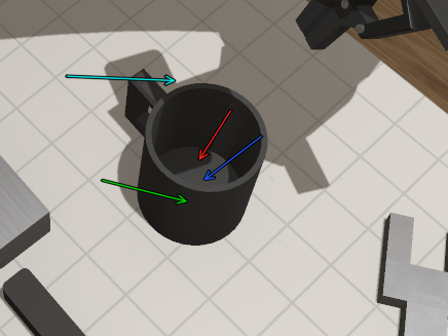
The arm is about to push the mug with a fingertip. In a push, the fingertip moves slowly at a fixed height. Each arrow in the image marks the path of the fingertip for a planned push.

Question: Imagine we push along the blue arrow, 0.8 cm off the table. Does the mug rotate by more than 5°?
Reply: Yes
